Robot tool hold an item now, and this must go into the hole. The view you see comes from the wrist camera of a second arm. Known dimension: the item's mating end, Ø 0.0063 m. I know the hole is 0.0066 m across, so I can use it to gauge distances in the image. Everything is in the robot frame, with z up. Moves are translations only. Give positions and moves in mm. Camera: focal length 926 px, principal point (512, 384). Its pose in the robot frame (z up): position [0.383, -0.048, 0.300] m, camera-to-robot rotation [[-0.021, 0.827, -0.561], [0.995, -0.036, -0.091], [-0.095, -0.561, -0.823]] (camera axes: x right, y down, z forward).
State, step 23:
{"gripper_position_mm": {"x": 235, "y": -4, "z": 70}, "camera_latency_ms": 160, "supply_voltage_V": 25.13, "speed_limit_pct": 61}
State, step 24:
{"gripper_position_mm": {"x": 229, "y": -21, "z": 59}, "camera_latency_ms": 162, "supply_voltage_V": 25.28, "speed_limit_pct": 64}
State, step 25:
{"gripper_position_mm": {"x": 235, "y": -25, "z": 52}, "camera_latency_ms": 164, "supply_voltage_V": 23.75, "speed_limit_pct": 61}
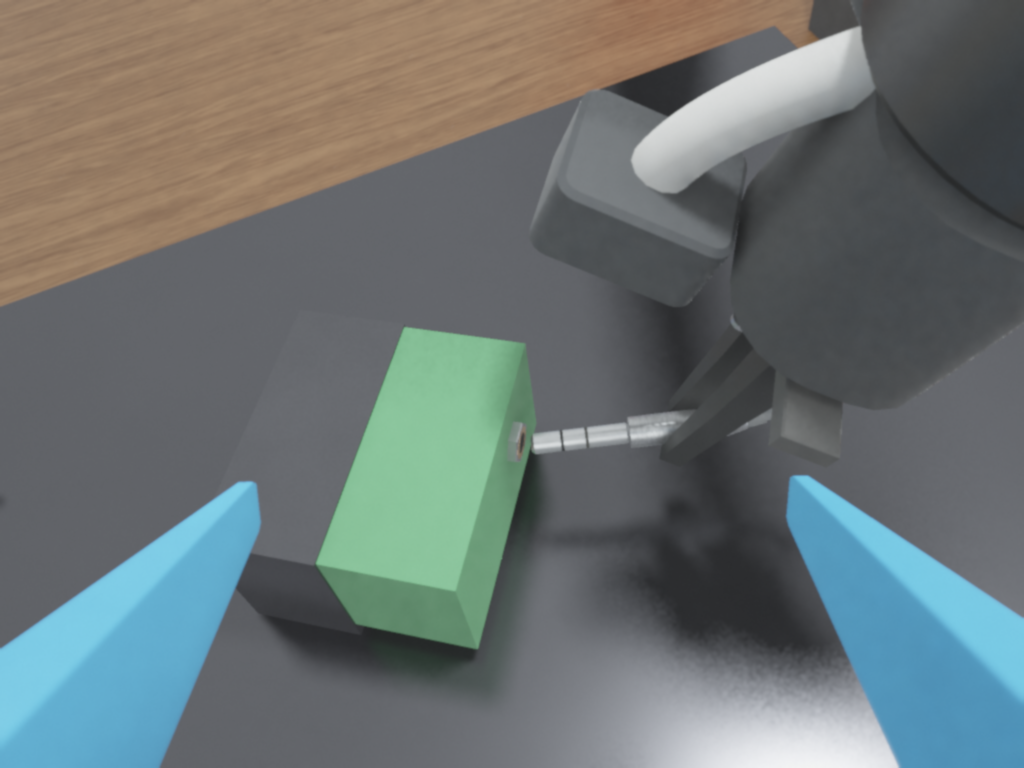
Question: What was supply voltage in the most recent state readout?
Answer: 23.75 V
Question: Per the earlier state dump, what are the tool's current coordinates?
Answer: {"x": 235, "y": -25, "z": 52}
